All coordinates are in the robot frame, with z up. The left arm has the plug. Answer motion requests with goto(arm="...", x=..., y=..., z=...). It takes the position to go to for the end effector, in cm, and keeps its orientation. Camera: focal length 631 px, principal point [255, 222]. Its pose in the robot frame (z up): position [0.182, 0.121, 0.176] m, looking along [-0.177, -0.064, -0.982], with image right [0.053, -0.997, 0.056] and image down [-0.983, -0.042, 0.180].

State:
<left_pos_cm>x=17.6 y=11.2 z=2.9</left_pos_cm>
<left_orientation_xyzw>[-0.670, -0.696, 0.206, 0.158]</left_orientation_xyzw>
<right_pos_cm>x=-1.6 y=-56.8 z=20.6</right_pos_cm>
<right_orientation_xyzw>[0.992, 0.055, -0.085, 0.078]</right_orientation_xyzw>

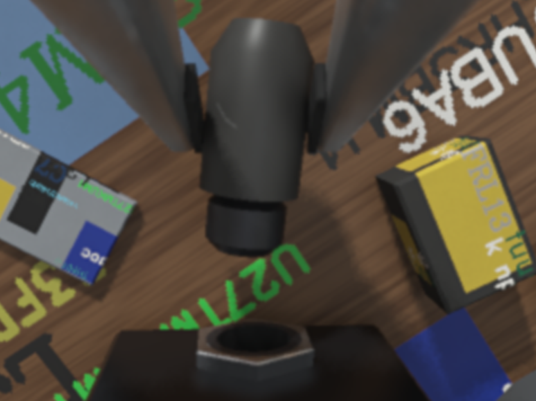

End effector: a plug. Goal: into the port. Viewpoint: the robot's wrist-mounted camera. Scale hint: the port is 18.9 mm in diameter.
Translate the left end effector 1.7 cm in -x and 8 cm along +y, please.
goto(arm="left", x=15.9, y=19.2, z=2.9)
